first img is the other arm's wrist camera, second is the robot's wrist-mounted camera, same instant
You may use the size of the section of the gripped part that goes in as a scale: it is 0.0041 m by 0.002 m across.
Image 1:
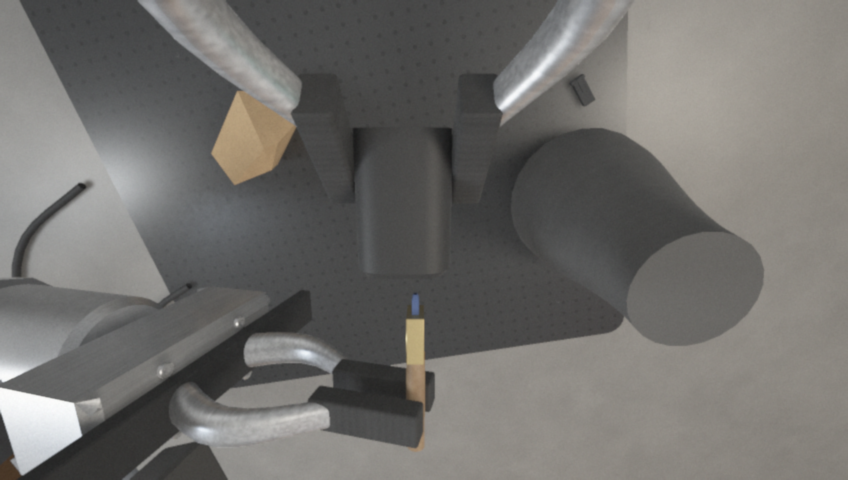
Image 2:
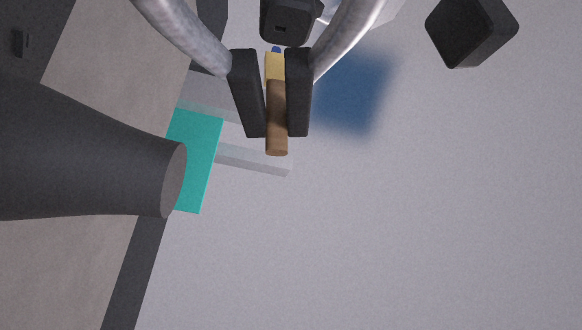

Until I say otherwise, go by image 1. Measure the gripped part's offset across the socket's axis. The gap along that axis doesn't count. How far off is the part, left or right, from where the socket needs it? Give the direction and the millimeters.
1.3 mm right

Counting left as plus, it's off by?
-1.3 mm

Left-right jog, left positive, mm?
1.3 mm

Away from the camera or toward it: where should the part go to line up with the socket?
Toward it
